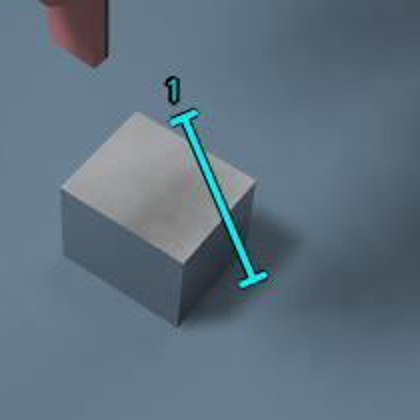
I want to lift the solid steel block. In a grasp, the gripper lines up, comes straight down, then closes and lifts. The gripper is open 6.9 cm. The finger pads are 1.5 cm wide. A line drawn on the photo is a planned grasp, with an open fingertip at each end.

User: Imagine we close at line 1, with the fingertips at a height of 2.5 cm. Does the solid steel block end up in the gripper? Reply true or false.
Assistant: false
